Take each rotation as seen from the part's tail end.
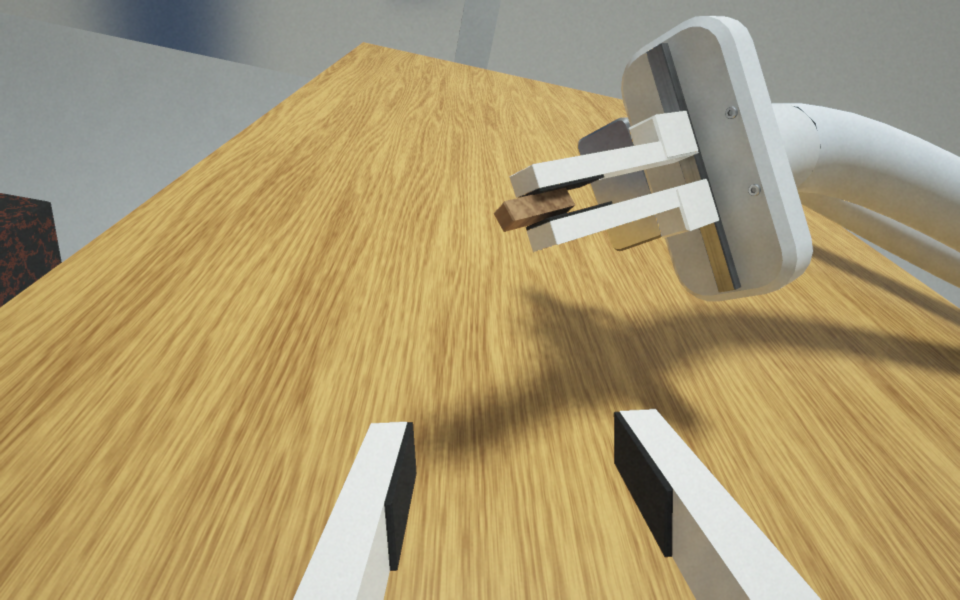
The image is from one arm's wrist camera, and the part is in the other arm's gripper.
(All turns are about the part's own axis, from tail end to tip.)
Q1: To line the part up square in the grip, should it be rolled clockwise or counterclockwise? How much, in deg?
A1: counterclockwise, 16 deg
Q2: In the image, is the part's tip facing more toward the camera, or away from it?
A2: toward
